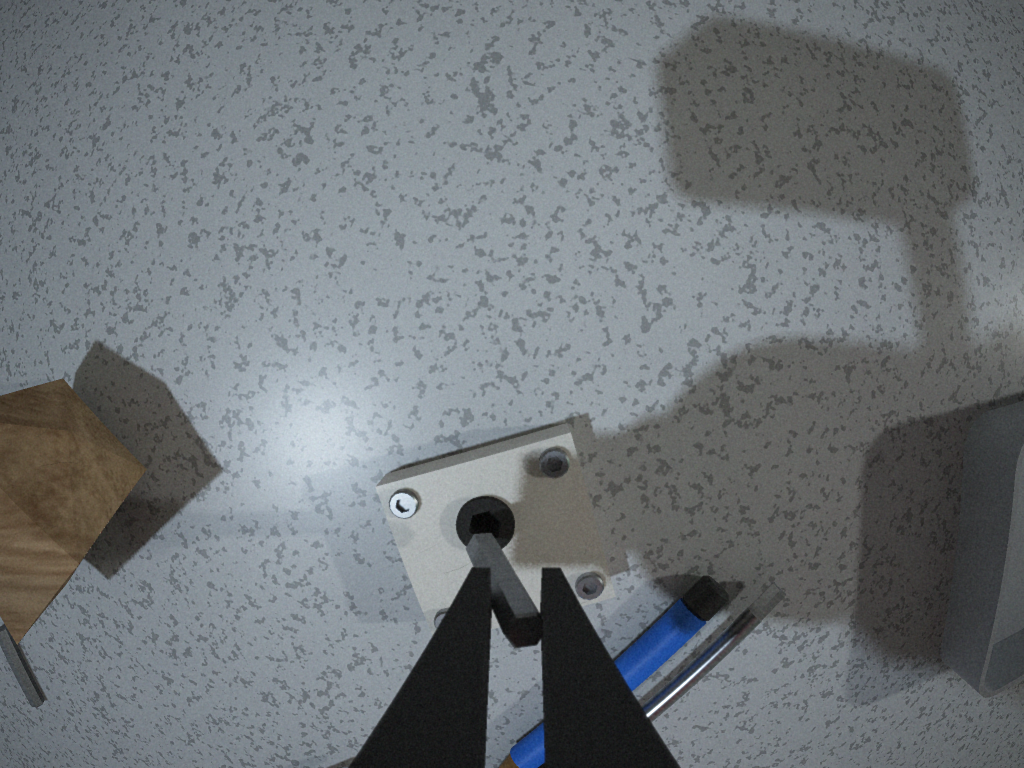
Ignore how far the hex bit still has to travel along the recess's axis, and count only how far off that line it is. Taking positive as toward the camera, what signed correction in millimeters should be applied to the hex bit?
+1.4 mm

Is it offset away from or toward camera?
Away

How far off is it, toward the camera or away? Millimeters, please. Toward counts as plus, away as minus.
-1.4 mm

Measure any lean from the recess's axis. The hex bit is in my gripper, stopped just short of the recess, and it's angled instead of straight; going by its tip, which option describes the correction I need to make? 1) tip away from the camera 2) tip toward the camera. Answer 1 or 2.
2

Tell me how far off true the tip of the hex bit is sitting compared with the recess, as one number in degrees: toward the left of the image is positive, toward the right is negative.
14°

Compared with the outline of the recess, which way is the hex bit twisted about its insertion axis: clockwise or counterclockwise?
It's twisted clockwise.

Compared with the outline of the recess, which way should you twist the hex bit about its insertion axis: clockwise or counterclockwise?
Twist it counterclockwise.
